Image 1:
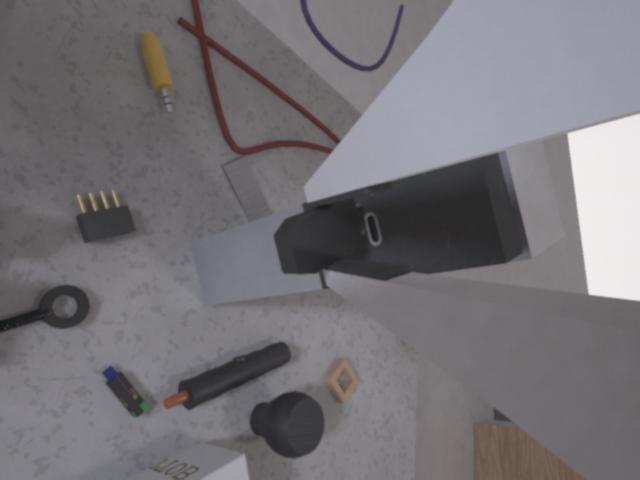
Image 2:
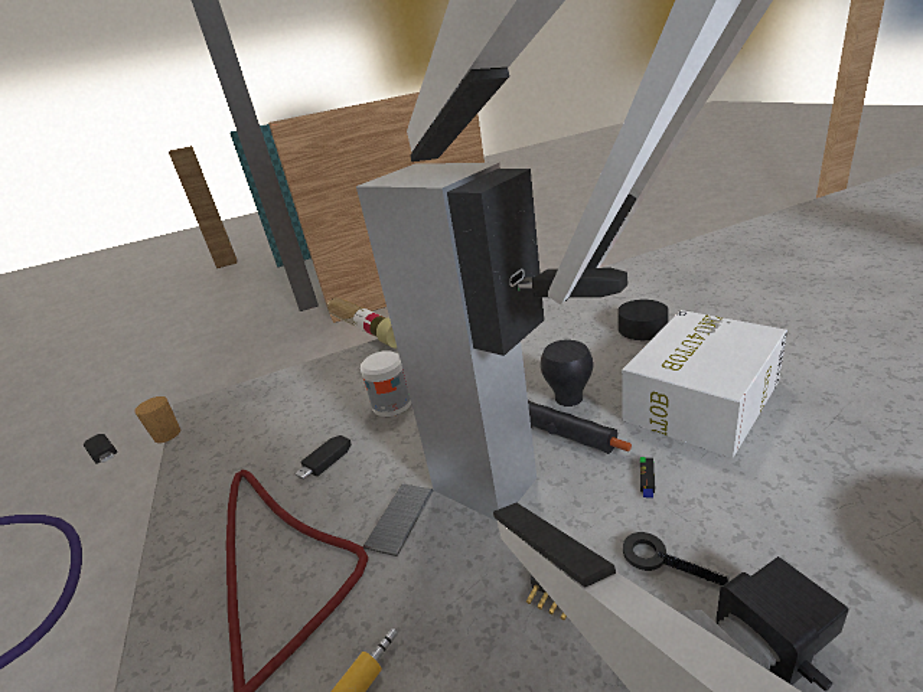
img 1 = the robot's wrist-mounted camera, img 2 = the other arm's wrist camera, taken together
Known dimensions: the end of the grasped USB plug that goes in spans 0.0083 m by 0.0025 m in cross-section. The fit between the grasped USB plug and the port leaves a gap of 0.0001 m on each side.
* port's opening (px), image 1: [373, 228]
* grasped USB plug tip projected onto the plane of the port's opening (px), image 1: [370, 215]

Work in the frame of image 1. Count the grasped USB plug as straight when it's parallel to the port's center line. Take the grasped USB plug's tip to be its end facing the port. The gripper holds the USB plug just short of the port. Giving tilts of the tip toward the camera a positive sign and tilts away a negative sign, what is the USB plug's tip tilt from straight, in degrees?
-5°
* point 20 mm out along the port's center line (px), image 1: [332, 238]
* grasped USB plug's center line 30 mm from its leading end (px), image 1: [302, 245]
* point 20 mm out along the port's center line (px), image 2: [564, 284]
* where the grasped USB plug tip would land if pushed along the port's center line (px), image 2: [510, 281]

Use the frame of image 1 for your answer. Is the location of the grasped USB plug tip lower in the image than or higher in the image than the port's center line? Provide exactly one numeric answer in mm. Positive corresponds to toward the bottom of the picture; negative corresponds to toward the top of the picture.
-4.3

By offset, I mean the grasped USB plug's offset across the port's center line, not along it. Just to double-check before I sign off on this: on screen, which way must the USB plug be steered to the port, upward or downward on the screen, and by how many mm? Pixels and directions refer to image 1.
Downward, 4.3 mm
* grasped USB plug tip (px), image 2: [522, 283]
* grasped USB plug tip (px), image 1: [361, 217]
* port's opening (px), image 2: [517, 277]

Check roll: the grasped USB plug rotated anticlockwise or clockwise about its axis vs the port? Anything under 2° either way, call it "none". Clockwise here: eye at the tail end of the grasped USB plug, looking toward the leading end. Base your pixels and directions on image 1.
clockwise

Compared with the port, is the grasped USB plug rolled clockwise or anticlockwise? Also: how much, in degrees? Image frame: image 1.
clockwise, 8°

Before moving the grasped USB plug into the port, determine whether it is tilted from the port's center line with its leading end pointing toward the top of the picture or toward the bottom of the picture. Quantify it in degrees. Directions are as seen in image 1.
up, 8°

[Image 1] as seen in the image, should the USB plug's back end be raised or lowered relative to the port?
it should be raised.
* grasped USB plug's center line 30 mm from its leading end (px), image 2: [603, 282]
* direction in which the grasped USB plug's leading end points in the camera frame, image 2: [-0.84, -0.06, 0.54]

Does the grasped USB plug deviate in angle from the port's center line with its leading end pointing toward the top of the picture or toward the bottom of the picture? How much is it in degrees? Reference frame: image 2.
down, 8°

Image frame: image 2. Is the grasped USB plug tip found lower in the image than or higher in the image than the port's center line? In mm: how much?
lower, 1.7 mm

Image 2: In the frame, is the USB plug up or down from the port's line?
It's down from the line in the frame.
